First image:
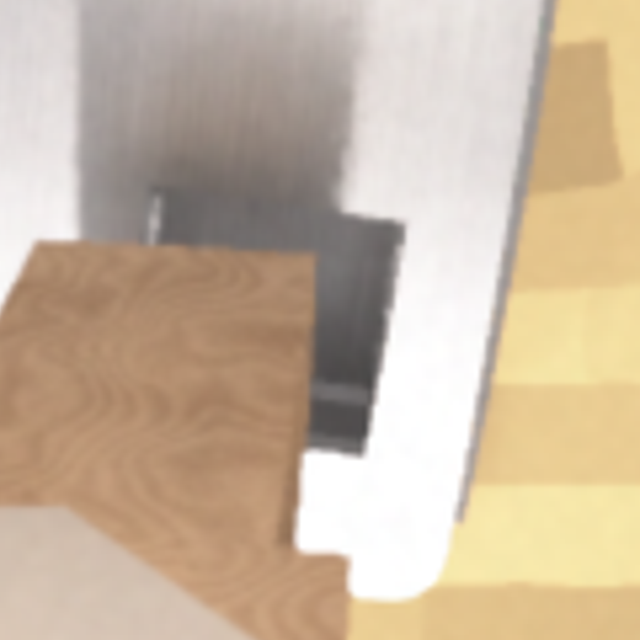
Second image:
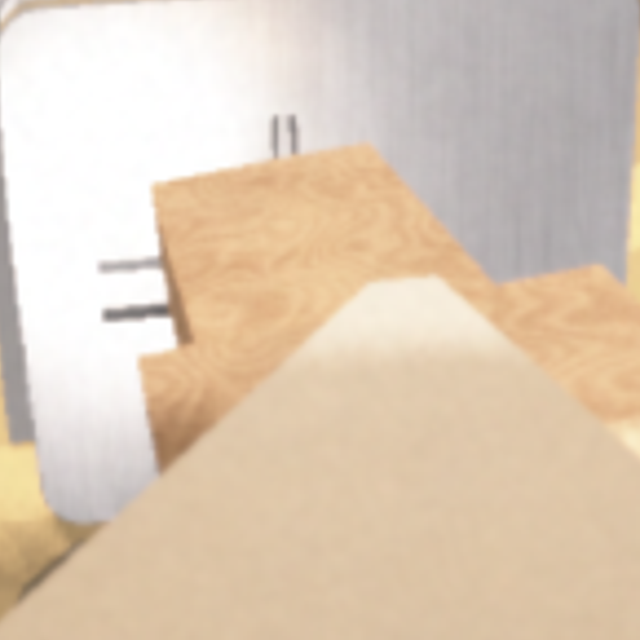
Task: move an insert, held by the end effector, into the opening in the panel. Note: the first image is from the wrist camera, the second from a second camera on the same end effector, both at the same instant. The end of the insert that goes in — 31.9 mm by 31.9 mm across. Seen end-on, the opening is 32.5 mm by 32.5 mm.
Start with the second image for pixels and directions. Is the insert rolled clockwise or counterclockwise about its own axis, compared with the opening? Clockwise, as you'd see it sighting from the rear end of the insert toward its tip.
Counterclockwise
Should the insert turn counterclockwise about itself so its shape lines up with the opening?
No
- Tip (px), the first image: (173, 374)
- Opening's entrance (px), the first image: (260, 325)
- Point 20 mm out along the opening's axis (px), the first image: (249, 383)
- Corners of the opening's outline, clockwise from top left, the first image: (147, 184), (407, 221), (367, 461), (120, 423)
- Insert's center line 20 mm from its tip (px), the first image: (150, 454)
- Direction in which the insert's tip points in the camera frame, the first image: [0.24, -0.42, 0.88]
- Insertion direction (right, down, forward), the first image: [0.23, -0.36, 0.91]
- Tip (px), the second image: (273, 266)
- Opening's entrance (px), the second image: (196, 221)
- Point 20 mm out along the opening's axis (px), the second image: (212, 273)
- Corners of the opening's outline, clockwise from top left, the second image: (84, 130), (296, 114), (301, 305), (100, 325)
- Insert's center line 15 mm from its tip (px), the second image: (292, 303)
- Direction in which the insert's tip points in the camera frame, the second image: [-0.22, -0.27, 0.94]
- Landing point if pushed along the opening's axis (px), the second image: (252, 215)
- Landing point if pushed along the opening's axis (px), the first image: (190, 316)
